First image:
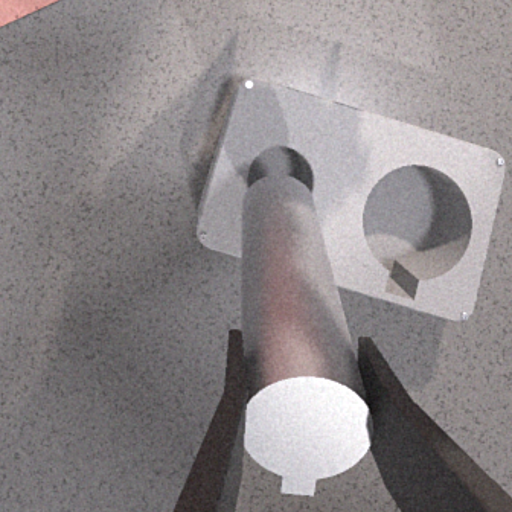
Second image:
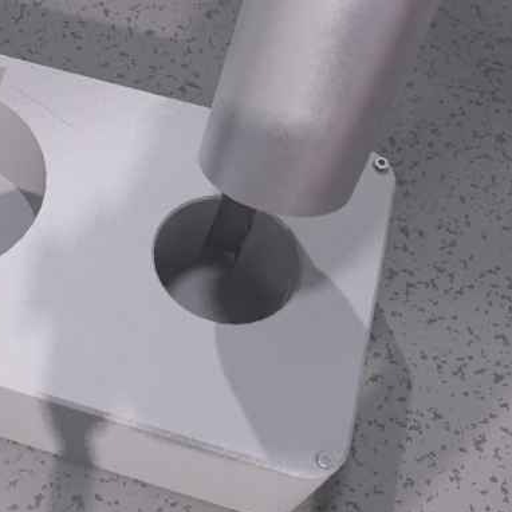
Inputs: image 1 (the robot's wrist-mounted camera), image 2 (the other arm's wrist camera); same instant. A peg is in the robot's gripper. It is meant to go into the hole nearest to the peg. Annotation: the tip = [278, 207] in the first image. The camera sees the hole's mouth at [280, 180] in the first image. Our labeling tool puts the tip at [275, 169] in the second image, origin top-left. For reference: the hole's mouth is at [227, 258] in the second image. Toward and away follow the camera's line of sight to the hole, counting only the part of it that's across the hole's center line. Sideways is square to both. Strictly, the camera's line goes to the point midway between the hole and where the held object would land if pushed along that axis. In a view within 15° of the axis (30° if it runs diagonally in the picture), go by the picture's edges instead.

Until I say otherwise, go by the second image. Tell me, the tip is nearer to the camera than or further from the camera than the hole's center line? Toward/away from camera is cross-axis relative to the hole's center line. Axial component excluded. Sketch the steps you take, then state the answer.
The second image: tip at [275, 169], hole at [227, 258]
The first image: tip at [278, 207], hole at [280, 180]
Let g be the gap along the axis, d the offset away from the second image's camera, and s the offset to the right in the second image
s ≈ 1.5 mm
In the second image it looks 23.3 mm out along the axis: 0.56 g + 0.83 d = 23.3
In the first image it looks -10.4 mm across the axis (right is positive): -0.93 d - 0.38 s = -10.4
Solving: g = 25.9 mm, d = 10.6 mm
So: Further

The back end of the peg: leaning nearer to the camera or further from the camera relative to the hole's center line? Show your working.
If it were straight, the peg would be seen about 40° from end-on
It's seen about 60° from end-on
Its back end leans 60 - 40 = 20° further from the camera, so its tip points nearer to the camera
So: Further

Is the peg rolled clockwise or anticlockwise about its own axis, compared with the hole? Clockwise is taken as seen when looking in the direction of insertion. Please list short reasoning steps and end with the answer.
Across its tip, its midline runs from [198, 160] to [351, 178]
Matched to the hole, that would run from [199, 150] to [352, 188]
So it's rolled about 13° anticlockwise
So: Anticlockwise

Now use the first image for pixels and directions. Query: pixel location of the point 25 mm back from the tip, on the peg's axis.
[281, 238]

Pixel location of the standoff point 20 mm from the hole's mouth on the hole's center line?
[287, 187]

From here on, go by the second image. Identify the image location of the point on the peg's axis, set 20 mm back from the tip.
[303, 93]

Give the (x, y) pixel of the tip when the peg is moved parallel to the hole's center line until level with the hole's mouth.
[247, 229]

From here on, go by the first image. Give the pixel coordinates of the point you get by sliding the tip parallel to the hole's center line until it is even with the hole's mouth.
[270, 196]

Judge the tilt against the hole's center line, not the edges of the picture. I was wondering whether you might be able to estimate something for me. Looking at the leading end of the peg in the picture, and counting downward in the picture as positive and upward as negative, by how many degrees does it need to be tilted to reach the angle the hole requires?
+19°

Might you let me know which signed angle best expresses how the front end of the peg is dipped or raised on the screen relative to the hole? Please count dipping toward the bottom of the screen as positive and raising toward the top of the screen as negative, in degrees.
-19°
